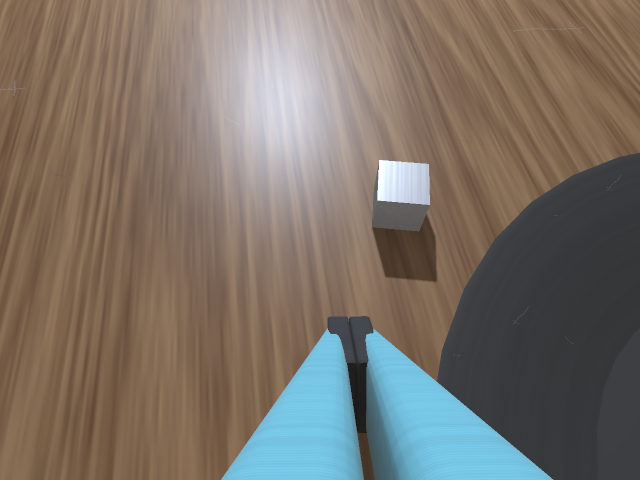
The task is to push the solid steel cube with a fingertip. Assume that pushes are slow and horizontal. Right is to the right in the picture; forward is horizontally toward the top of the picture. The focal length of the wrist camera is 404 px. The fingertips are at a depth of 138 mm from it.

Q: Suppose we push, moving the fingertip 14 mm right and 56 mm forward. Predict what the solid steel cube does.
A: It slides, and turns clockwise by about 20° (seen from above).
